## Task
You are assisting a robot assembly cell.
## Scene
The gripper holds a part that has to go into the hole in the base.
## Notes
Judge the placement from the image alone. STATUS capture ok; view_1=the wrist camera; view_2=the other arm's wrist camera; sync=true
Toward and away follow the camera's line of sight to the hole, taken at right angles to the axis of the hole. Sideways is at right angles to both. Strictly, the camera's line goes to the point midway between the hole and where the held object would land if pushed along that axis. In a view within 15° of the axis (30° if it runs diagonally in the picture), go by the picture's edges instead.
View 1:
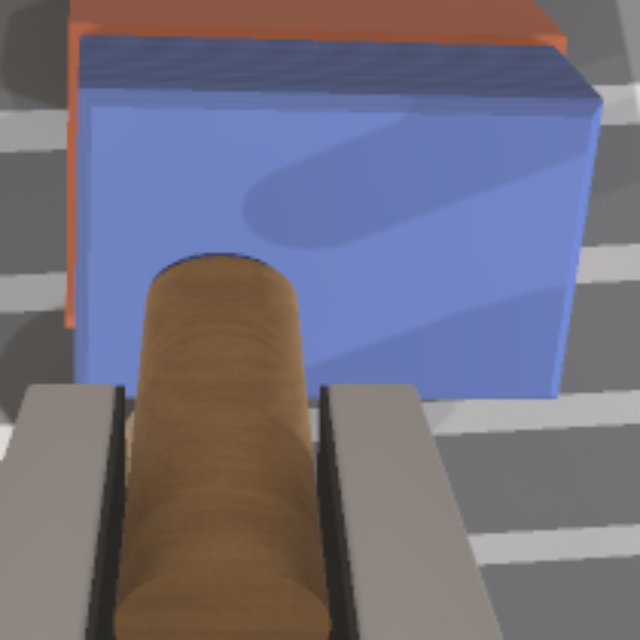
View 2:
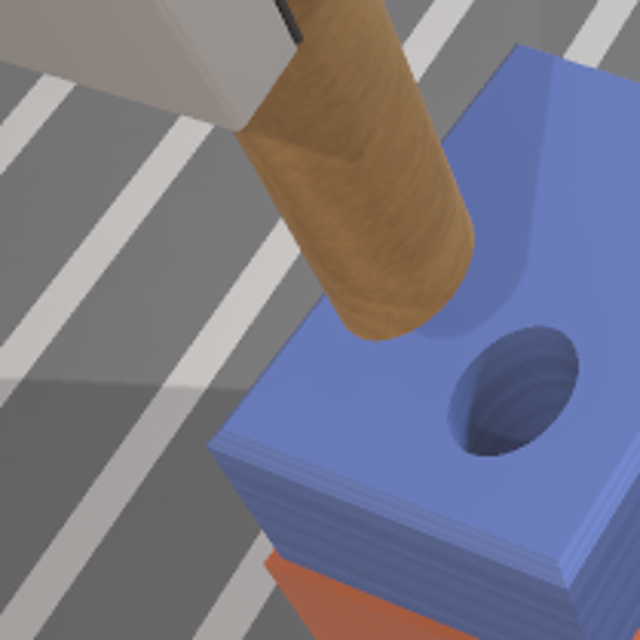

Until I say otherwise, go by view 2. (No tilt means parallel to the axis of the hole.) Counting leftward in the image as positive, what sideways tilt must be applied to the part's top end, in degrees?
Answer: -3°
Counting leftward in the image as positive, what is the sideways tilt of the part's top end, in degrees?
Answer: 3°
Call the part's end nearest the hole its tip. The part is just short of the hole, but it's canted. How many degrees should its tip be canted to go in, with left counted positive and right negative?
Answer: +3°
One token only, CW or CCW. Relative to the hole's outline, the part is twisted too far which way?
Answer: CCW
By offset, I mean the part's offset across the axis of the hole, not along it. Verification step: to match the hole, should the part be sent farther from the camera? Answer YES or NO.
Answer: NO
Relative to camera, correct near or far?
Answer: Near
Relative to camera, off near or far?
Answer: Far
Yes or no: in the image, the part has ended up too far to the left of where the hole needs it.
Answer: Yes
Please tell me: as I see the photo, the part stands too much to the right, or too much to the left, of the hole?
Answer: Too much to the left
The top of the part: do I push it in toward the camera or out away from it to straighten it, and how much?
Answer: Out away from the camera, 3 degrees
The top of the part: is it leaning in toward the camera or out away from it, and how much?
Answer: In toward the camera, 3 degrees
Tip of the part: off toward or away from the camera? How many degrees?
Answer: Away, 3°
